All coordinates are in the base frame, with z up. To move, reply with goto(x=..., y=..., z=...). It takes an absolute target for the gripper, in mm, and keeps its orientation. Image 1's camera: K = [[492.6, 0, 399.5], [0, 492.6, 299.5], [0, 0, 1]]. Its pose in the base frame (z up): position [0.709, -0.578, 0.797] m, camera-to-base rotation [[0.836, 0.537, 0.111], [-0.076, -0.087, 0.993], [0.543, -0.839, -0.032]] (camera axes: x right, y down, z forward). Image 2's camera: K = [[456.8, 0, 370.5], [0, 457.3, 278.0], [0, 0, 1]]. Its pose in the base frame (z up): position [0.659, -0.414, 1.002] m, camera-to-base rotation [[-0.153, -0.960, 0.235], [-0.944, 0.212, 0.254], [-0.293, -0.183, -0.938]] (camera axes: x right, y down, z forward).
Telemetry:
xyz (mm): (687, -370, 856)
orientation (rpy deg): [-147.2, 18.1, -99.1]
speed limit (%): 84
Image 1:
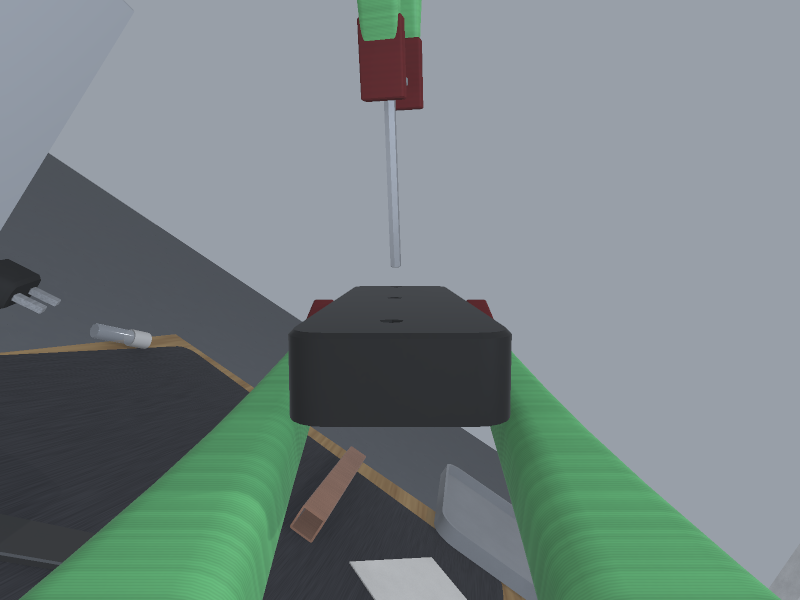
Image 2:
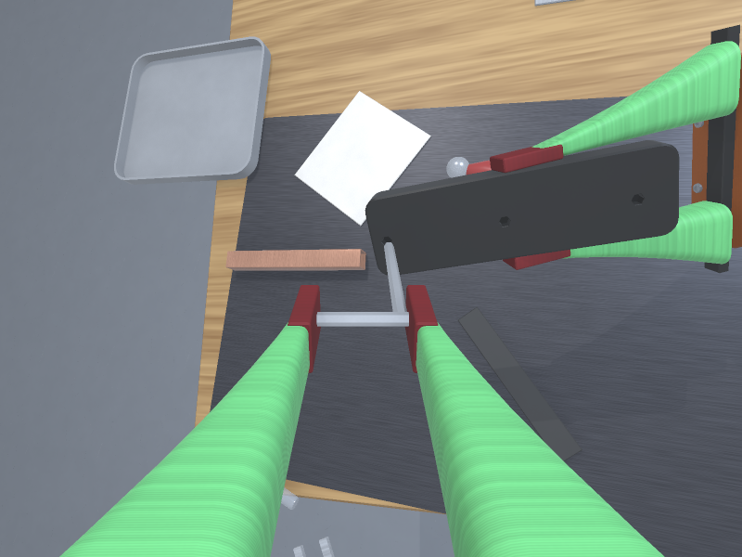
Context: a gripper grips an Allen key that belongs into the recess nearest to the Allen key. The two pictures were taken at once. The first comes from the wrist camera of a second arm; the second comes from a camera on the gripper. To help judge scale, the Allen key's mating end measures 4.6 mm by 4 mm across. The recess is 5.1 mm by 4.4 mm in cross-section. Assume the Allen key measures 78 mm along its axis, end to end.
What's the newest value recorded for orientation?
[-147.2, 18.1, -99.1]
